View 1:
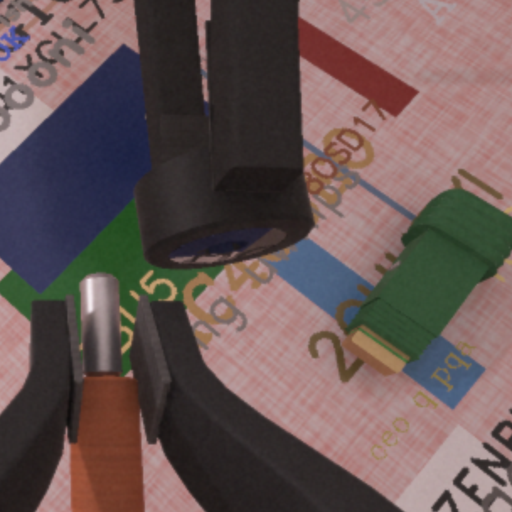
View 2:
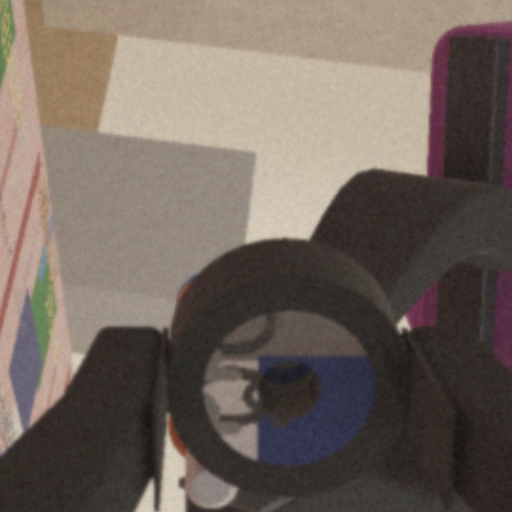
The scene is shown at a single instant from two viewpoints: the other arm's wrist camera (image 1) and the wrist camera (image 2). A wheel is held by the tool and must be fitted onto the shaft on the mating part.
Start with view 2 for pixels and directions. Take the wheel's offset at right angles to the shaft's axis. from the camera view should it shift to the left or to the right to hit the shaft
to the left
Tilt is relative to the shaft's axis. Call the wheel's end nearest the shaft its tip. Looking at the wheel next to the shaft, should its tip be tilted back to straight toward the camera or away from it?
Its tip should be tilted back away from the camera.
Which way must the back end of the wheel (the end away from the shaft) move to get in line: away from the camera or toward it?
Toward it
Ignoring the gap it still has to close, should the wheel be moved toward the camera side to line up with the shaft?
No
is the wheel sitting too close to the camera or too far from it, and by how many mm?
too close to the camera, 21.8 mm
